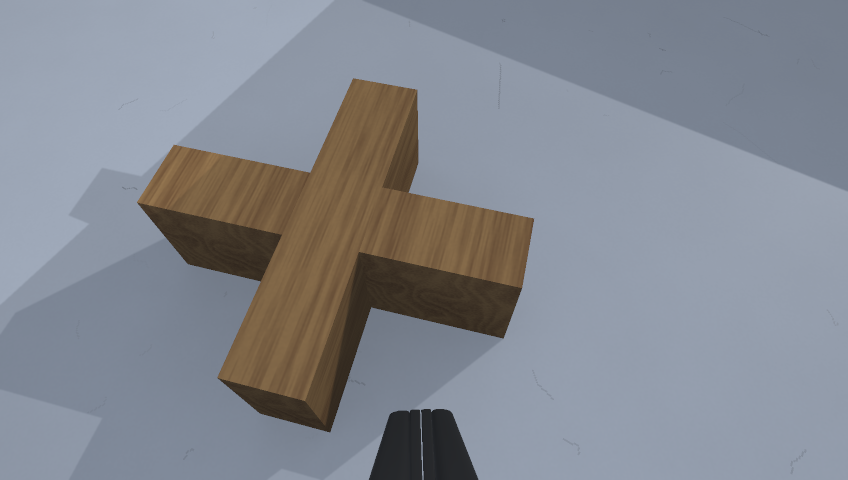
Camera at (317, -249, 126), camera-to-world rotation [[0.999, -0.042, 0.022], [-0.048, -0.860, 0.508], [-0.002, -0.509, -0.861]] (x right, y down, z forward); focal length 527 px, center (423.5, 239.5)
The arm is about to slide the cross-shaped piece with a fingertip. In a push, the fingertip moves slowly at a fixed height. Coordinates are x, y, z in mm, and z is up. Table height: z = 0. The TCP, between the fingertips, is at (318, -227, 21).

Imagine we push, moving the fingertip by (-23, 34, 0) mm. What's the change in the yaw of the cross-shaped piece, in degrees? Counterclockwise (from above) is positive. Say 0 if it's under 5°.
-21

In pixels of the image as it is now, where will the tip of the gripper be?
(311, 266)

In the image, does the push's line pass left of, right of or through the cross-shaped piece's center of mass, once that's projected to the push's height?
Left of it

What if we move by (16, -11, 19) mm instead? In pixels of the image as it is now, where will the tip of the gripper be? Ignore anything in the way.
(528, 455)

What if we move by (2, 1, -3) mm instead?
(431, 413)

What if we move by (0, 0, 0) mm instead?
(422, 416)

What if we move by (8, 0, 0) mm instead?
(462, 414)
